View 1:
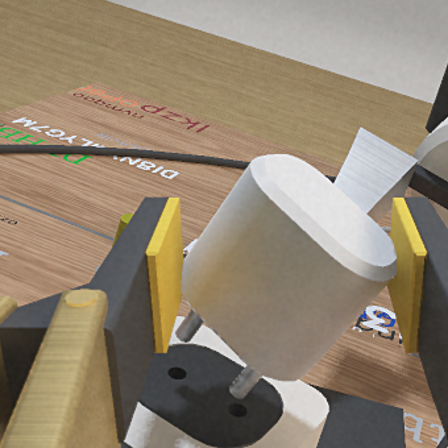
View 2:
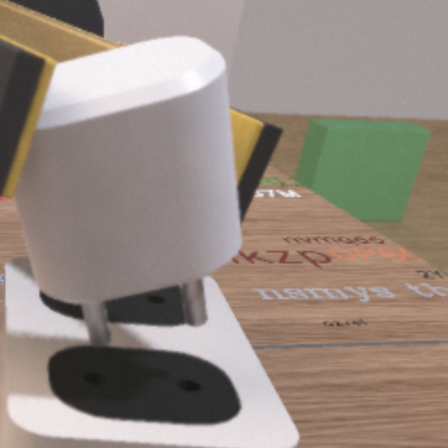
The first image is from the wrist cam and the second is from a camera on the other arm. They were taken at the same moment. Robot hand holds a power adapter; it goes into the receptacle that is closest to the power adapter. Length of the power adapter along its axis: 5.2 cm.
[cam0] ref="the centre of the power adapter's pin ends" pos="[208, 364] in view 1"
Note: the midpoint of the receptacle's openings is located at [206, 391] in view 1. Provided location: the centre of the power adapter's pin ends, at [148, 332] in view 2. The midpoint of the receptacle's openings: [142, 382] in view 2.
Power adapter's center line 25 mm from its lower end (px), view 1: [263, 294]
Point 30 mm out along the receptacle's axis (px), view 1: [230, 292]
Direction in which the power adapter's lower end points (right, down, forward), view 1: [-0.54, 0.71, 0.45]
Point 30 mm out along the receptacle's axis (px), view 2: [169, 241]
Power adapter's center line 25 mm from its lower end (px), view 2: [129, 219]
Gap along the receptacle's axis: 10.0 mm
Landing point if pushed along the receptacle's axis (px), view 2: [140, 376]
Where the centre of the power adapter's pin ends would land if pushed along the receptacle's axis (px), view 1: [201, 396]
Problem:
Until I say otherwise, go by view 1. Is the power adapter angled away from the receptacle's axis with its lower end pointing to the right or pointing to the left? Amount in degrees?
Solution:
19.7 degrees left
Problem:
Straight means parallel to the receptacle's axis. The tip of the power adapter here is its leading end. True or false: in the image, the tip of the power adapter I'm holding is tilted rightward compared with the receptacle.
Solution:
False
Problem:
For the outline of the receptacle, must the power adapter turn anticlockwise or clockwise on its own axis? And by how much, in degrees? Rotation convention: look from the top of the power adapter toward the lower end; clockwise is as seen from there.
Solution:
0.1 degrees anticlockwise
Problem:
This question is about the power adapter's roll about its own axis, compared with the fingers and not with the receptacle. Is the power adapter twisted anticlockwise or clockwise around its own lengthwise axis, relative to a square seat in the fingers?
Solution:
Clockwise
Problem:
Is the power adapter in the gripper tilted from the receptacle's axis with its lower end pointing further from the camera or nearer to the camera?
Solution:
Further
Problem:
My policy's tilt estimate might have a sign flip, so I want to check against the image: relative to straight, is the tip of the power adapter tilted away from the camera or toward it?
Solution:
The tip is tilted away from the camera.
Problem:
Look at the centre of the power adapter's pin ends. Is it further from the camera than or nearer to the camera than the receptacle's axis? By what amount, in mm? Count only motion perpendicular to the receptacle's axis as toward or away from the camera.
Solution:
2.1 mm nearer
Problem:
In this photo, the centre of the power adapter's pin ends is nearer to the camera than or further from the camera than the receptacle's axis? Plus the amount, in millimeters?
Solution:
2.1 mm nearer
